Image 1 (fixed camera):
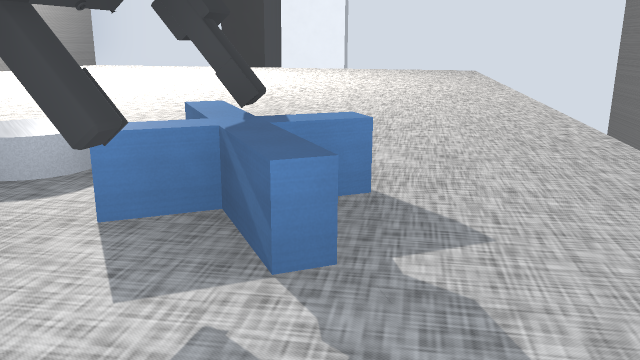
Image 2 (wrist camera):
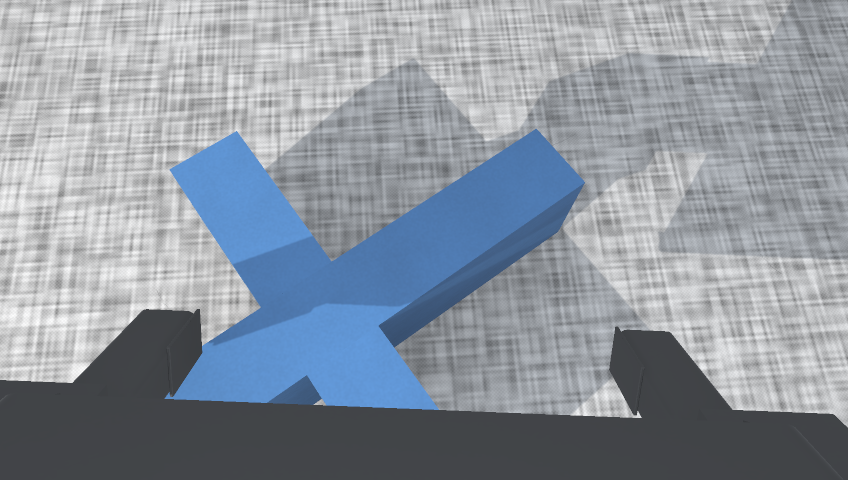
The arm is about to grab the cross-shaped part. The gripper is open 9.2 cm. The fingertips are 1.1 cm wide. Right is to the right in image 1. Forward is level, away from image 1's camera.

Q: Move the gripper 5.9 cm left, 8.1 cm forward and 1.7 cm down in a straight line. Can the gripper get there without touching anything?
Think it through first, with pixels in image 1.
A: Path of the gripper's tip: [198, 113] to [119, 125]
Height above the table: 3.7 cm to 2.0 cm
After 1.0 cm, a finger hits the cross-shaped part at [231, 109].
Answer: No.
